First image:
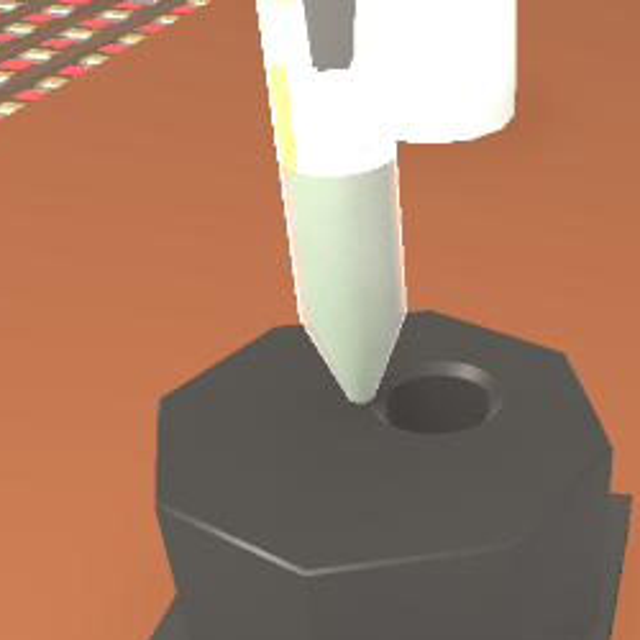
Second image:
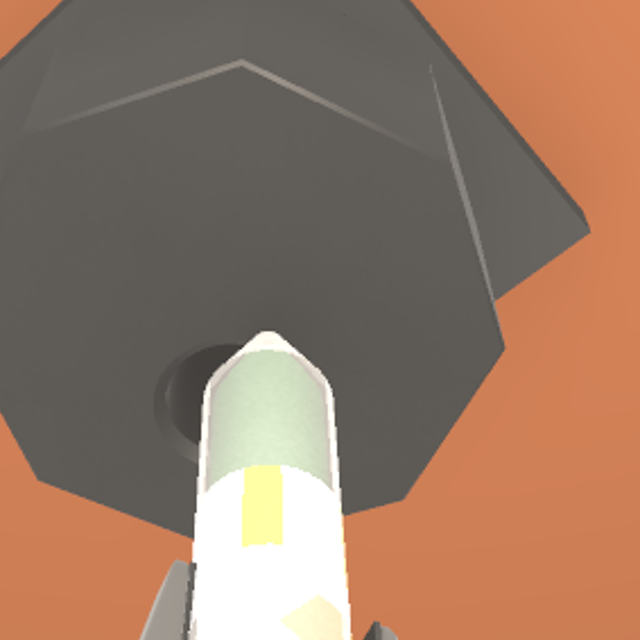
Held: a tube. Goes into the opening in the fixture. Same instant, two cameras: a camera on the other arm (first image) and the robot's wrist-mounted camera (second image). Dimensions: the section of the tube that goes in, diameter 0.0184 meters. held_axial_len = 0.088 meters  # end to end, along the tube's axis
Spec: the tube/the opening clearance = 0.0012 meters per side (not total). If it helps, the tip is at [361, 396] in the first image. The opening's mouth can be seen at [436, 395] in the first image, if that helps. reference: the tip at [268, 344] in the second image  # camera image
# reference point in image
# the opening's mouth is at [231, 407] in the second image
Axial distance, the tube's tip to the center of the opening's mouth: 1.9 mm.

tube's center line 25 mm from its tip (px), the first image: [348, 265]
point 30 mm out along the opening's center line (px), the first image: [430, 239]
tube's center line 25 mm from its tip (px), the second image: [268, 440]
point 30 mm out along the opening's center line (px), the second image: [223, 526]
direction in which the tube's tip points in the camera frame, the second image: [-0.04, -0.57, 0.82]
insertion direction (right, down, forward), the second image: [-0.02, -0.57, 0.82]
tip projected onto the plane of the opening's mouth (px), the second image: [268, 338]
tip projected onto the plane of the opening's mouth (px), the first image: [362, 405]
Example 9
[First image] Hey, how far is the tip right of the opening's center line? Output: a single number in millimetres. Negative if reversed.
-13.7
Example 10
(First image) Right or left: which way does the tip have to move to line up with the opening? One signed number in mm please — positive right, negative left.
13.7
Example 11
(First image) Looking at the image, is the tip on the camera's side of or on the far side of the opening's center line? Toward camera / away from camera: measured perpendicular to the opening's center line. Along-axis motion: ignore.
camera's side
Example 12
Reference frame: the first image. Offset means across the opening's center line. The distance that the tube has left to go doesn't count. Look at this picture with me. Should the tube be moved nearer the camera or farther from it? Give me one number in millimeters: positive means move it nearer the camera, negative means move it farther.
-1.8 mm
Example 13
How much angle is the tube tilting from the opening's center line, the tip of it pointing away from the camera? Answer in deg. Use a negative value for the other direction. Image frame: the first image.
-1
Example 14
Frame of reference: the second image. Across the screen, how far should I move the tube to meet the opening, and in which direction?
5.0 mm to the left
